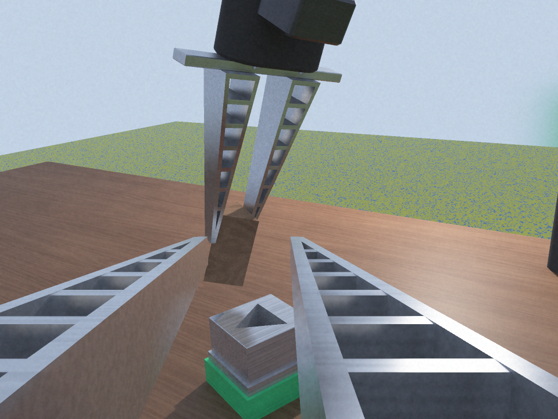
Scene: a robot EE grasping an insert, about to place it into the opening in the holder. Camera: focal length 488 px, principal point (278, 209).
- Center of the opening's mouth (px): (260, 318)
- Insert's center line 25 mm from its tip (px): (229, 248)
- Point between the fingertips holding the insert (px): (227, 237)
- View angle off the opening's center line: 59.3°
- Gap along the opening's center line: 16.1 mm
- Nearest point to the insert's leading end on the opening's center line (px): (258, 297)
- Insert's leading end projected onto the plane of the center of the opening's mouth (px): (224, 296)
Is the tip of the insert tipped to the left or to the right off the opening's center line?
Left
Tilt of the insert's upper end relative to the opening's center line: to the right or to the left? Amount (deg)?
14.6° right
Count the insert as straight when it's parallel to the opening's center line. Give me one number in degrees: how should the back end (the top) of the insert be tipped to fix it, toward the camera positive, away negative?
-9.0°
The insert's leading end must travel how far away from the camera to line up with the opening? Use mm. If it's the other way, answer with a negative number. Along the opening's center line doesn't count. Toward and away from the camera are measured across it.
-34.6
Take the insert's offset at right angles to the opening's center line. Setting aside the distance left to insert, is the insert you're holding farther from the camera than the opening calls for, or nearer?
Farther
